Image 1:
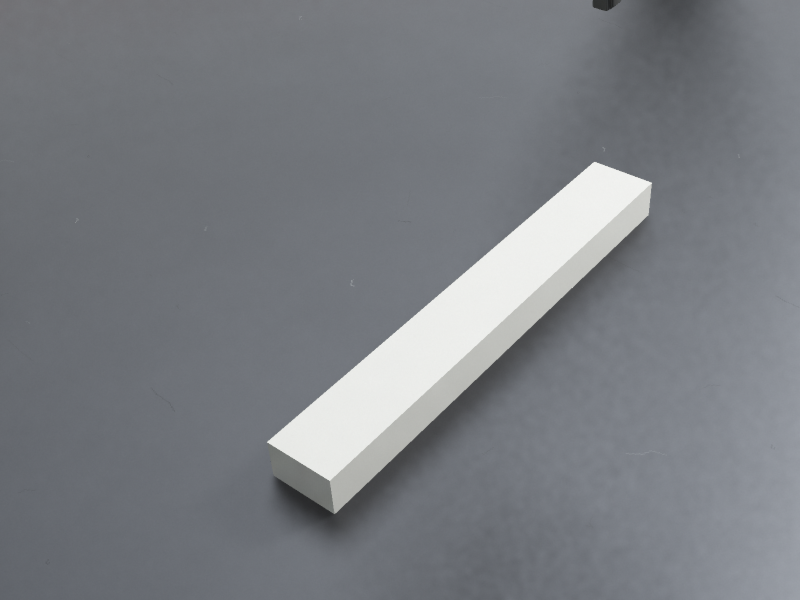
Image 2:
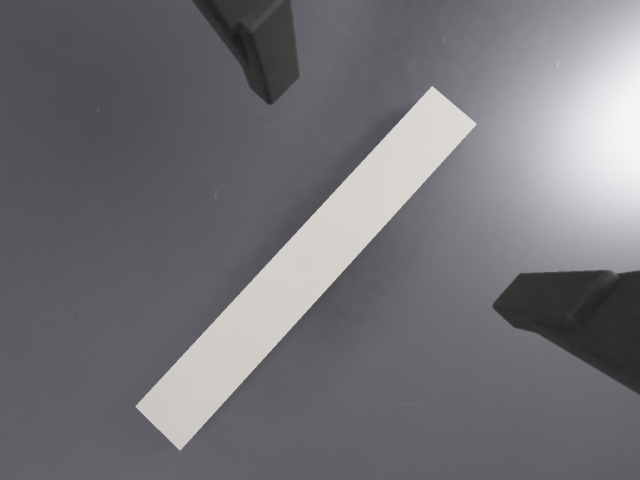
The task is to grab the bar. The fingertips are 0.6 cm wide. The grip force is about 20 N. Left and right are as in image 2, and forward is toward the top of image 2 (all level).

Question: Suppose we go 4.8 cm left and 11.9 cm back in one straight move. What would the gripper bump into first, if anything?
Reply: Nothing
